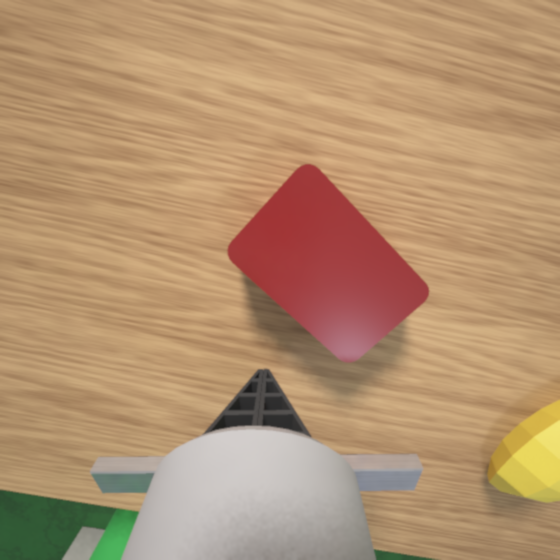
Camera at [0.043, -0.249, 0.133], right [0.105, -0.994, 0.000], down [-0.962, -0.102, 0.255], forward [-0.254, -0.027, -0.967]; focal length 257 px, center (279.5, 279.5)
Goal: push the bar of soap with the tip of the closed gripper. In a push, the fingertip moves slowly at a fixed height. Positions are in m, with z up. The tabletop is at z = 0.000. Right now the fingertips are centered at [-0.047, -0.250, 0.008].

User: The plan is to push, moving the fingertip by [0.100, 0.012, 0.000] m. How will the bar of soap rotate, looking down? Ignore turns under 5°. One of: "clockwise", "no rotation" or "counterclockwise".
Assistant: clockwise

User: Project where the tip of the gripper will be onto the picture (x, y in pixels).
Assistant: [257, 188]

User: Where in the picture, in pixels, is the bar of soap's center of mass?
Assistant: [325, 267]

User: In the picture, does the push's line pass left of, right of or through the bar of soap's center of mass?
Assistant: Left of it
